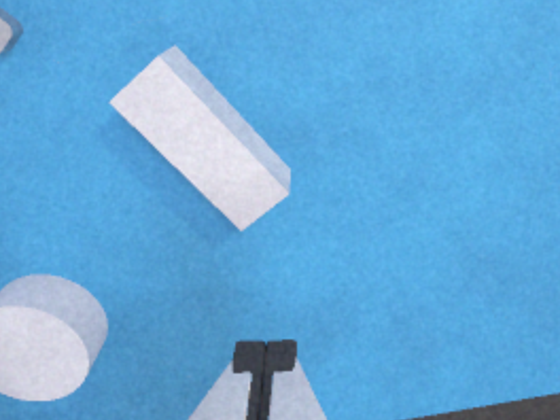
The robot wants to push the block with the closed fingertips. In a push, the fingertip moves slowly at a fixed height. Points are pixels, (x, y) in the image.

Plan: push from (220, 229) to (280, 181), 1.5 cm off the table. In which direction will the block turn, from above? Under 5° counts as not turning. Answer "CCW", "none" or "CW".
CCW
